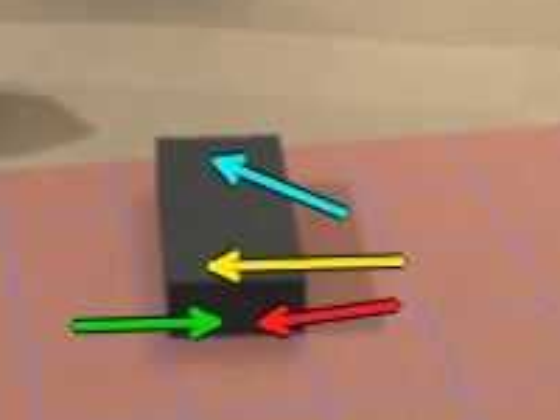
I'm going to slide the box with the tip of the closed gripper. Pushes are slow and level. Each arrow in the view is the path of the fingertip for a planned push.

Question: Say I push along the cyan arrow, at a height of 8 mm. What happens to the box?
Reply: It slides, and turns counterclockwise by about 25° (seen from above).

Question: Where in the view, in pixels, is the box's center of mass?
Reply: (226, 231)

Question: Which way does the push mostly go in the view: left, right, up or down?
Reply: left

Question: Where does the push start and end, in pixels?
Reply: From (343, 213) to (217, 161)
